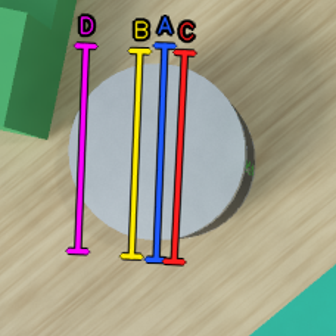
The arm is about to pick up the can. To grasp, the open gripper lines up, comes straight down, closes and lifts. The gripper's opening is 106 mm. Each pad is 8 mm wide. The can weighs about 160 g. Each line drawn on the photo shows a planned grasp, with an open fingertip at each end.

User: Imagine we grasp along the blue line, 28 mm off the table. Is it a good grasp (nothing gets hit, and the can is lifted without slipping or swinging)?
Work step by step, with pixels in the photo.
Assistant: Open fingertips: (156, 259) and (164, 45)
Way in: clear.
The fingers overlap it by 7 mm from their tips.
Width at the pads: 84 mm
Once gripped, the pads press on it head-on.
Weight: about 160 g
Center of mass: (168, 156), 1 mm horizontally from the middle of where it's gripped
The pads can hold that.
Answer: Yes
